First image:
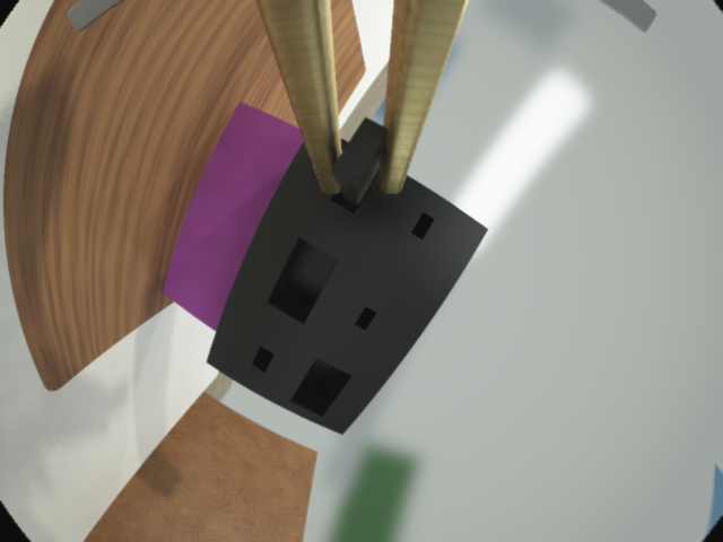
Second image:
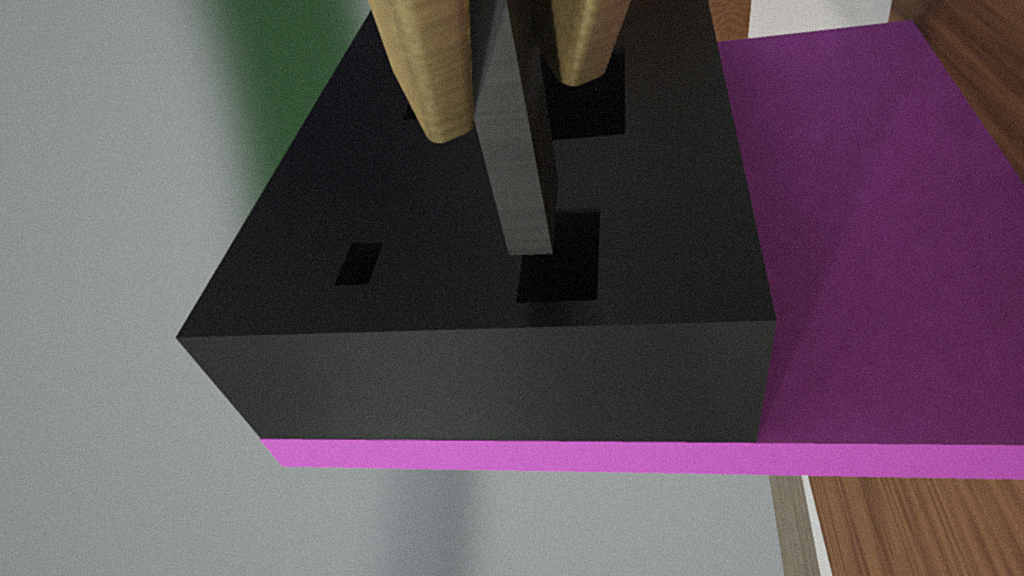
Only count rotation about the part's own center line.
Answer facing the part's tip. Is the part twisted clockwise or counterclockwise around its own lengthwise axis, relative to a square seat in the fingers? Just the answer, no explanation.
counterclockwise
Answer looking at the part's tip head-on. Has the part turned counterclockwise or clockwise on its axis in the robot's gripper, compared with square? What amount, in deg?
30 degrees counterclockwise
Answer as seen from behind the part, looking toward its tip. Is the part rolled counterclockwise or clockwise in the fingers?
clockwise
